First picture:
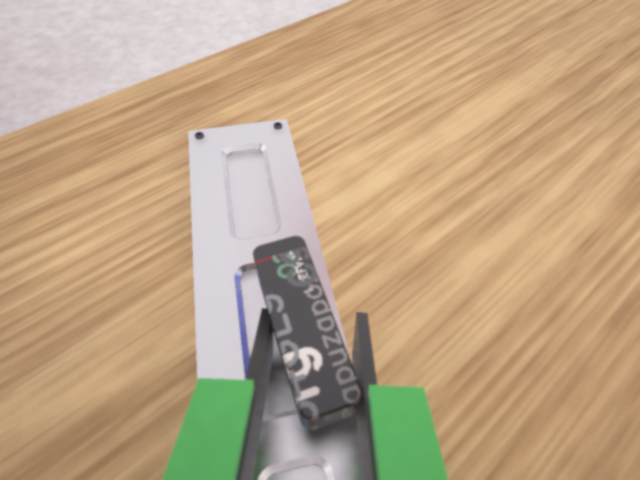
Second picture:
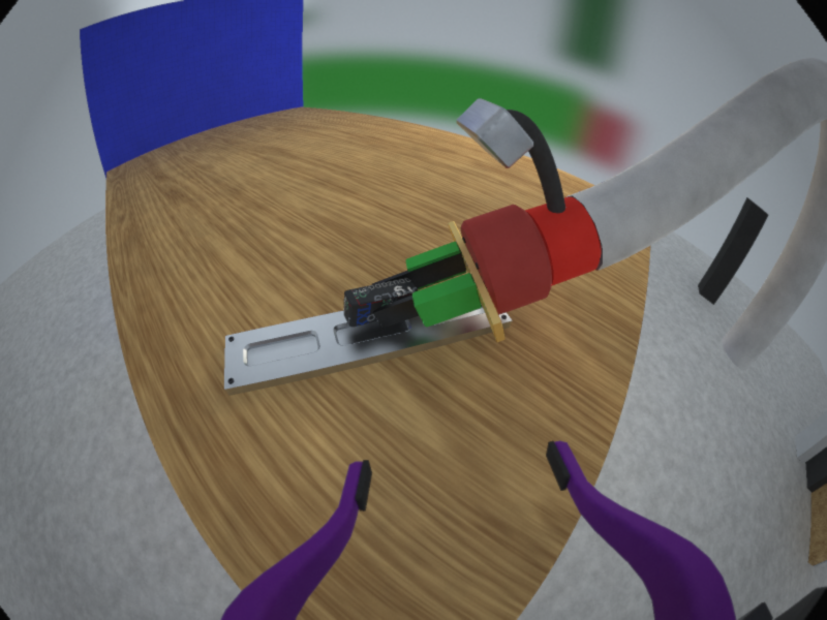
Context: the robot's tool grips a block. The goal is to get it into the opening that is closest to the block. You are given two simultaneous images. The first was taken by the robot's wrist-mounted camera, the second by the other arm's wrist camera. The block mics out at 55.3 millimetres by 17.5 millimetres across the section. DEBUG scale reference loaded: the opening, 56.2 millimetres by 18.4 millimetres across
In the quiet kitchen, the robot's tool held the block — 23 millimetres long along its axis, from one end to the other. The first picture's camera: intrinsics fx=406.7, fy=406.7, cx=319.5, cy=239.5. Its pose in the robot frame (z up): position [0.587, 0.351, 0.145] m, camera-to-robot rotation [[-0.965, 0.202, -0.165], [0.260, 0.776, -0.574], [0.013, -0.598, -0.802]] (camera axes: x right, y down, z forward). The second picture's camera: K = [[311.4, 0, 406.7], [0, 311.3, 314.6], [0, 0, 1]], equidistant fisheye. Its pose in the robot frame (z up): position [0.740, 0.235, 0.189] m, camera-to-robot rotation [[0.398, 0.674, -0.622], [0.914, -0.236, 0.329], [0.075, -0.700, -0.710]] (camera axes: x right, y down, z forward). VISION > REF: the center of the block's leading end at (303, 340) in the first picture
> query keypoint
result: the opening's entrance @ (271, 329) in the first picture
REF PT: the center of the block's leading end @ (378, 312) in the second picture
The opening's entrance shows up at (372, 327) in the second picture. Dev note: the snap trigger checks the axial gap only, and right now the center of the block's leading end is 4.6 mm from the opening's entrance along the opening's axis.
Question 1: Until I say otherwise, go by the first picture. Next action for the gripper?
Swing the block's rear end 5 degrees away from the camera, pivoting on its leading end. Turn it 7 degrees clockwise, as seen from its rear end. Move the block 10.4 mm left and 7.7 mm away from the camera. Then push it straight in.
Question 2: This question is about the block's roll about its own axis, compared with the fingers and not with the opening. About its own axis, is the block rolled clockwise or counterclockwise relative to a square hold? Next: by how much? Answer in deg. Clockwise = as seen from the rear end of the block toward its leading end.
counterclockwise, 21 degrees
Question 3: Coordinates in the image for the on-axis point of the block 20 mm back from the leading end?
(302, 319)
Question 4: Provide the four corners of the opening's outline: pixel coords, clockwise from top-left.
(238, 269), (284, 261), (312, 404), (255, 416)
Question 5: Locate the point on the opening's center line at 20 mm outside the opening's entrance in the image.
(266, 303)
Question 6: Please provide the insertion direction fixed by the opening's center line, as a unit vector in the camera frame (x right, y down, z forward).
[-0.01, 0.60, 0.80]
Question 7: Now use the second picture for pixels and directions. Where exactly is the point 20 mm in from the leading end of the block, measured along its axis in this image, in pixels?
(381, 293)
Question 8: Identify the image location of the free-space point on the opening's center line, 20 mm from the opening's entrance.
(372, 309)
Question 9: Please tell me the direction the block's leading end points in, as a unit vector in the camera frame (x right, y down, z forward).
[-0.16, 0.71, 0.68]
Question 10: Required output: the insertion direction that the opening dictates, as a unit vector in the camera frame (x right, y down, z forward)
[-0.07, 0.70, 0.71]
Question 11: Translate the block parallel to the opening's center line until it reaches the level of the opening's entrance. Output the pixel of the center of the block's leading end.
(378, 316)
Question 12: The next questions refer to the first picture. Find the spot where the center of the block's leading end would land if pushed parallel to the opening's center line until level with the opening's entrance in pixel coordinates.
(303, 345)
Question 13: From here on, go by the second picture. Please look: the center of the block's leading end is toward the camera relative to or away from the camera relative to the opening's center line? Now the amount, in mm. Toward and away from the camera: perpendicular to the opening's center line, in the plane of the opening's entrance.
away, 12.0 mm
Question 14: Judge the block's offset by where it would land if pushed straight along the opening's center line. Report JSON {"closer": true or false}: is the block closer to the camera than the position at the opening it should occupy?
{"closer": false}
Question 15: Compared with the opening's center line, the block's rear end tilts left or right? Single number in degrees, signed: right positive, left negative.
5
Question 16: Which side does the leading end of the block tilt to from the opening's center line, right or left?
left
